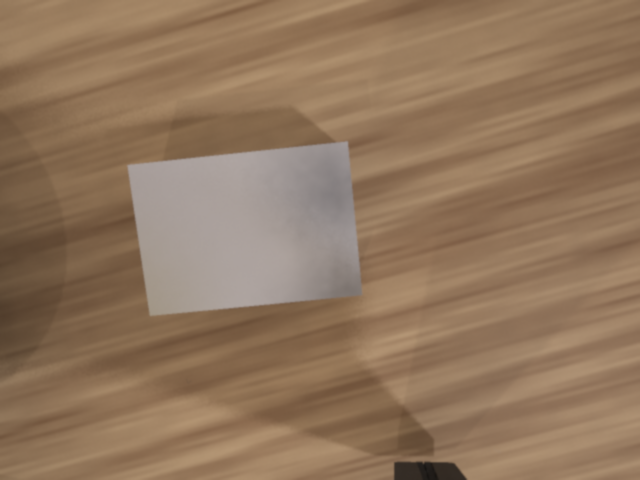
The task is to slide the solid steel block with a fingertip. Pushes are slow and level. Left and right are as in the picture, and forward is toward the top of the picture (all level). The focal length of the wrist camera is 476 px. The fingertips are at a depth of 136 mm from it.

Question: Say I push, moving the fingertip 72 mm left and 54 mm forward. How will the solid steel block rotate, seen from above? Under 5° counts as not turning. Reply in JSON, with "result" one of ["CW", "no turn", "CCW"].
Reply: {"result": "CW"}
